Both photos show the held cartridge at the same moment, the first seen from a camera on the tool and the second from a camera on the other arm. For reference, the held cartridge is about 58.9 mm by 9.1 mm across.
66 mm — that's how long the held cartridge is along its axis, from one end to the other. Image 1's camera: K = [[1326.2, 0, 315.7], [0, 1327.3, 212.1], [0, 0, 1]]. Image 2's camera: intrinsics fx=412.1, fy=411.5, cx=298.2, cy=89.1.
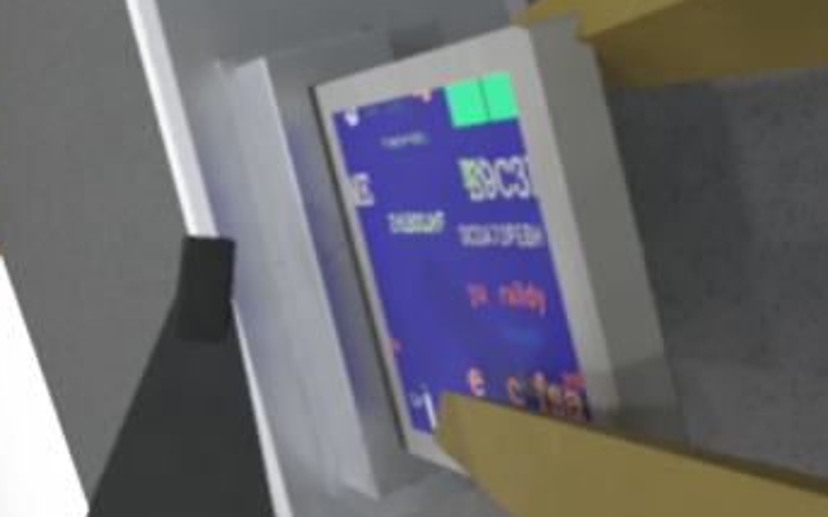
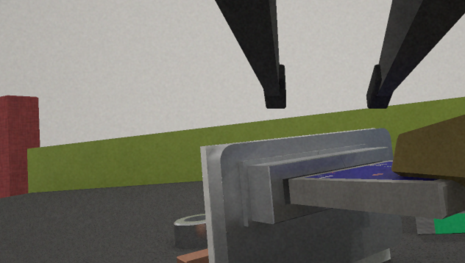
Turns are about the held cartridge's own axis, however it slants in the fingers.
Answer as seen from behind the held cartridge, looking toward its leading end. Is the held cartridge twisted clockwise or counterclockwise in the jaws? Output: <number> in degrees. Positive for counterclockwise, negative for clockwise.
27
